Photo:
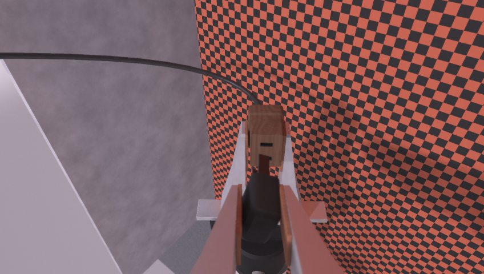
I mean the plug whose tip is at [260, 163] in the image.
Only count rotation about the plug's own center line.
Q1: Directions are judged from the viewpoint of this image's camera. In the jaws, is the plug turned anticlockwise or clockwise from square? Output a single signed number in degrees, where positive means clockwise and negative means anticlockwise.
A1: 16.1

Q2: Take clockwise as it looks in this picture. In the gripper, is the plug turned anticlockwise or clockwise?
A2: Clockwise

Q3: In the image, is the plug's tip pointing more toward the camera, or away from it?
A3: Away

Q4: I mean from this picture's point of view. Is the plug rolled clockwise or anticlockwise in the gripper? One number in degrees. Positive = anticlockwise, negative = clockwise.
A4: -16.1

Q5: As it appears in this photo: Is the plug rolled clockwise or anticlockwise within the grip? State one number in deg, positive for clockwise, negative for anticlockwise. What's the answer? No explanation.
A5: 16.1
